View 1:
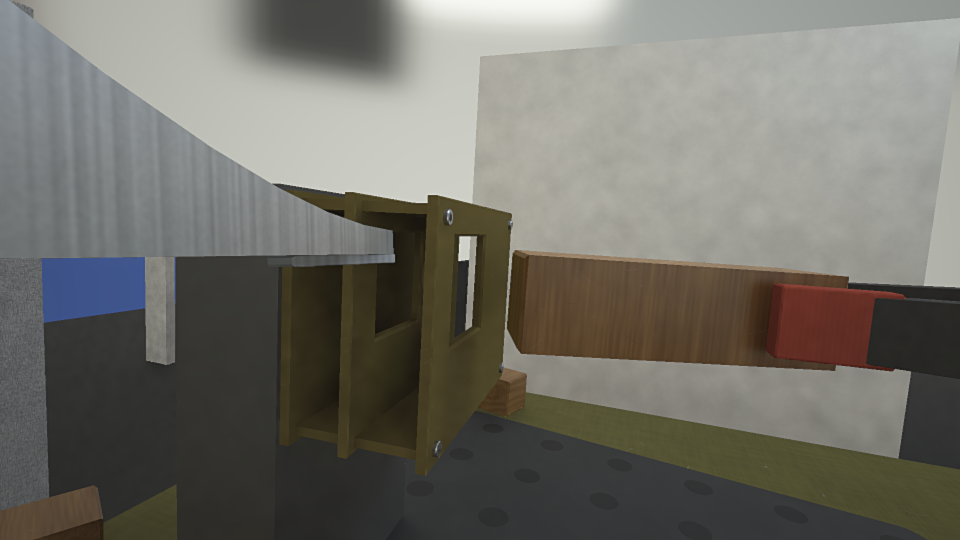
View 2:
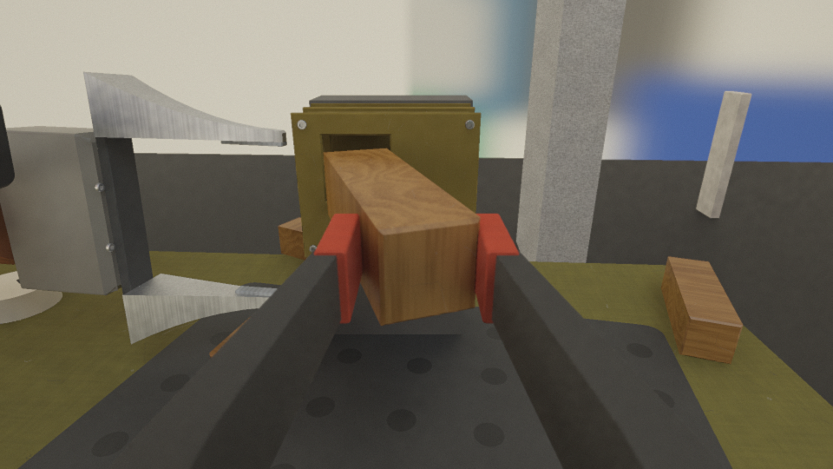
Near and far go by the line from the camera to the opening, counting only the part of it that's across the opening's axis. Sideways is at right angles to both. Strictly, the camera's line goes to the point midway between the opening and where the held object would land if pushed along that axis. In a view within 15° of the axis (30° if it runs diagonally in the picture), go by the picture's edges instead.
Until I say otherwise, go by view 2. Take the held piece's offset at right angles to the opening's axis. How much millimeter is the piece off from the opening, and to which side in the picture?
2.1 mm to the right
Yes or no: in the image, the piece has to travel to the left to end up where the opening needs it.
Yes
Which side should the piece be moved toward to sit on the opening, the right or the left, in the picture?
left
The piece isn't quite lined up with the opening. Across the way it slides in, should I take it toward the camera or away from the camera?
toward
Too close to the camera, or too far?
Too far.
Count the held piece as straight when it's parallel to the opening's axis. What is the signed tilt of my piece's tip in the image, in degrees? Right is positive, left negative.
-17°
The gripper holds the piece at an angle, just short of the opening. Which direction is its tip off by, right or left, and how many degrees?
Left, 17 degrees
